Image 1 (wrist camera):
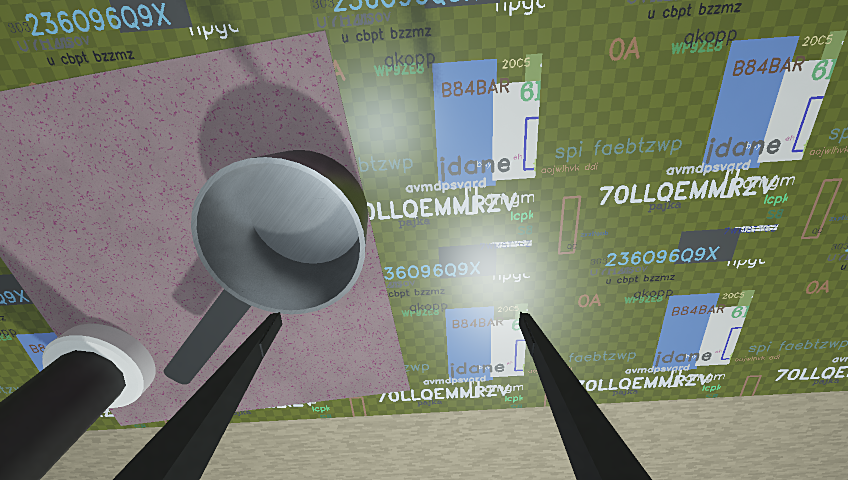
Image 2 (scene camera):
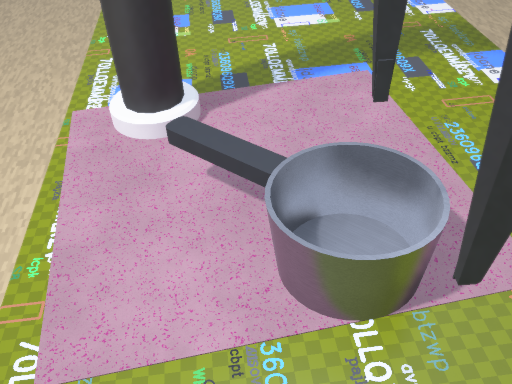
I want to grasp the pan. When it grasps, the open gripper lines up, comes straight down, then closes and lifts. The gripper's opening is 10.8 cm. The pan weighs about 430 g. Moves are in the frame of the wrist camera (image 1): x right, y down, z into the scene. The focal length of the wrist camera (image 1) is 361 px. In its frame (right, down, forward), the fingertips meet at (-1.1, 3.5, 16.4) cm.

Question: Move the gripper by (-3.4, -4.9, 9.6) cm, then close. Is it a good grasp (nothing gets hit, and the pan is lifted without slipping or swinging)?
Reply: Yes.

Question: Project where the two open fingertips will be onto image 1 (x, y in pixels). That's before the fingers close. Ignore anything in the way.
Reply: (287, 221) and (437, 221)

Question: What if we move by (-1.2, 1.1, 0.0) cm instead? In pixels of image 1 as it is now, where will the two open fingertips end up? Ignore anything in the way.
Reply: (254, 343) and (491, 342)

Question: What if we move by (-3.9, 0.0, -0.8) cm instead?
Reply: (184, 322) and (435, 322)

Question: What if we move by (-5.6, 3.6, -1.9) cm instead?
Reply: (124, 417) and (393, 416)

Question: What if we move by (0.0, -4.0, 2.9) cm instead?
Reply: (303, 232) and (504, 232)

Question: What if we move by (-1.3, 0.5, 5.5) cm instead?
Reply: (295, 306) and (473, 306)

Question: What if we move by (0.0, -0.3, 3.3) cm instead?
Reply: (305, 299) and (503, 299)

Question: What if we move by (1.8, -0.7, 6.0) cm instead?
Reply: (348, 286) and (521, 285)

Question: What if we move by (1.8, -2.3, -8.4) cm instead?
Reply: (212, 298) and (700, 298)
